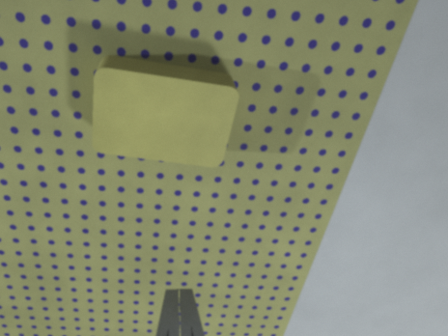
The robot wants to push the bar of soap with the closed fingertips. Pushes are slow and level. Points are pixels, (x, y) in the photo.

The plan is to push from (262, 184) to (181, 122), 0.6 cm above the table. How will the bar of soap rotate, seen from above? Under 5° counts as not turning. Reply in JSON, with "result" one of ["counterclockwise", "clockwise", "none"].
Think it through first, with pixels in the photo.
In the photo, it goes mostly left.
The center of mass is at (163, 113).
The push's line passes through the center of mass.
Pushing left, through the center of mass, slides it with almost no turn.
Answer: {"result": "none"}
